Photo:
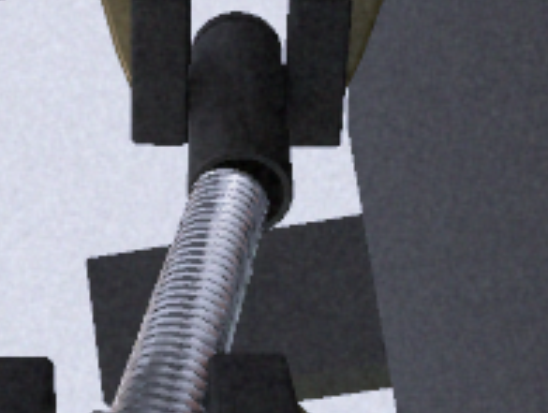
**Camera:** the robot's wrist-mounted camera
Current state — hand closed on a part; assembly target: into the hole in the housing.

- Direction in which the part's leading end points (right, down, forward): [0.22, -0.63, 0.75]
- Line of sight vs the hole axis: 34°
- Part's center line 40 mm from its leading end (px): (172, 378)
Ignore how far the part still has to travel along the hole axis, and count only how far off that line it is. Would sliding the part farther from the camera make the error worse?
No
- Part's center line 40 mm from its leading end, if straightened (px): (233, 383)
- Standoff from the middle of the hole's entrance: 6 mm
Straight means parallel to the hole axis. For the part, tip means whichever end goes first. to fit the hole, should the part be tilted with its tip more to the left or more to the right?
left
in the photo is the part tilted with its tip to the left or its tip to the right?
right
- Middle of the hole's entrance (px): (240, 195)
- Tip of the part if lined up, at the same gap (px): (241, 218)
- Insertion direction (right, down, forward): [0.03, -0.64, 0.77]
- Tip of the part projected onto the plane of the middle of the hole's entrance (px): (229, 178)
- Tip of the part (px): (229, 200)
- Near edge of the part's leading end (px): (228, 167)
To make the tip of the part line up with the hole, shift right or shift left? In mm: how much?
Right, 2 mm
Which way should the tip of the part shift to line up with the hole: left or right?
Right
